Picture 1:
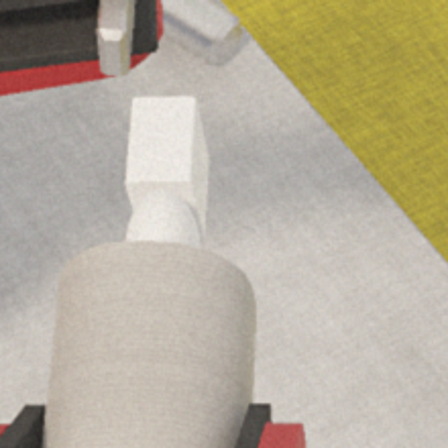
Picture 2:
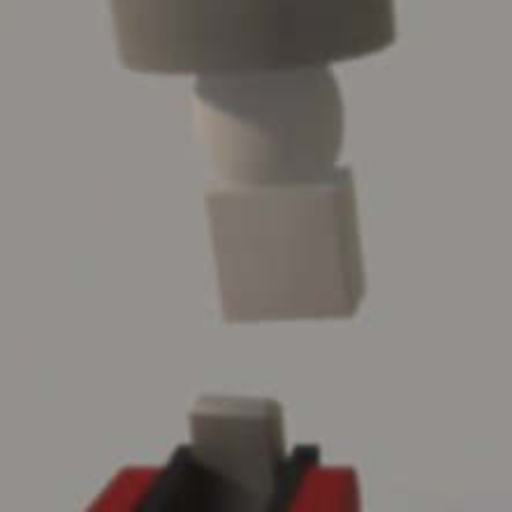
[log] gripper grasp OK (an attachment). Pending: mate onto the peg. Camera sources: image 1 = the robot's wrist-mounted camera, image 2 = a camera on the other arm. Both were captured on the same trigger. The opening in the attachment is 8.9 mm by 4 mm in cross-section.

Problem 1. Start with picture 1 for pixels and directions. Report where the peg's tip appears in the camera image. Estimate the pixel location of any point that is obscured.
(112, 58)
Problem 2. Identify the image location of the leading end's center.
(172, 128)
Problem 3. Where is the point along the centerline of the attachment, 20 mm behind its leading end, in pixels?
(162, 272)
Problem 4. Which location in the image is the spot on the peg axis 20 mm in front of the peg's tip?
(100, 204)
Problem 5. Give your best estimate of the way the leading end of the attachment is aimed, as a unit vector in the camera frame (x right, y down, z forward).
[-0.01, -0.91, 0.41]
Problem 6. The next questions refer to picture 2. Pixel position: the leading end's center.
(295, 307)
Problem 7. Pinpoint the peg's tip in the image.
(233, 399)
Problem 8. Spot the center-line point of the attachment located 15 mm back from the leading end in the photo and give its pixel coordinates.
(273, 145)
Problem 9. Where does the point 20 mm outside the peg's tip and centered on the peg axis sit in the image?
(208, 182)
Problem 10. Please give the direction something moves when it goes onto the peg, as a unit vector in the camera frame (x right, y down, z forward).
[0.02, 0.89, 0.45]
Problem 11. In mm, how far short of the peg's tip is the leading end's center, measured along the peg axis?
6 mm
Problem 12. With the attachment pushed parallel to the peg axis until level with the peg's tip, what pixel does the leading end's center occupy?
(301, 373)
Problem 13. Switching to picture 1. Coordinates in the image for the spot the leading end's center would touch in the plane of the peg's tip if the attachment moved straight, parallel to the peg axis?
(175, 83)
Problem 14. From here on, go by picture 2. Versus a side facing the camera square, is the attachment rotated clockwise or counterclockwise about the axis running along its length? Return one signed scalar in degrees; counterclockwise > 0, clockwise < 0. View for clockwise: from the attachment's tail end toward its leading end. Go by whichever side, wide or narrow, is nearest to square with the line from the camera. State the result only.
-14
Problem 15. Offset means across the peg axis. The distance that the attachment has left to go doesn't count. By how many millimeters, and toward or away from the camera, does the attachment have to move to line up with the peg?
5 mm toward the camera.
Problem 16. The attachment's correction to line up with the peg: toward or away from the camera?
Toward
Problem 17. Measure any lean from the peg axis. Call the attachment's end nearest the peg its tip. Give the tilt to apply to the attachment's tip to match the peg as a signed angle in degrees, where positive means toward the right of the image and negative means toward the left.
-2°
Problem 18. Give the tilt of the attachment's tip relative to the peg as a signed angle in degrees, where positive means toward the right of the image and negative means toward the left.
+2°
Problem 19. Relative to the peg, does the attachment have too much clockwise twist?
No.
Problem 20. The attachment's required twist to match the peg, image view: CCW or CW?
CW
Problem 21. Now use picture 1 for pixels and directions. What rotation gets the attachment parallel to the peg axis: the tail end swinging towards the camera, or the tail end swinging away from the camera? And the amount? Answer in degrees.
2° away
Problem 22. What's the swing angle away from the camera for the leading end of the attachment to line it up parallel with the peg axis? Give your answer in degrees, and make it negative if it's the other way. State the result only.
-2
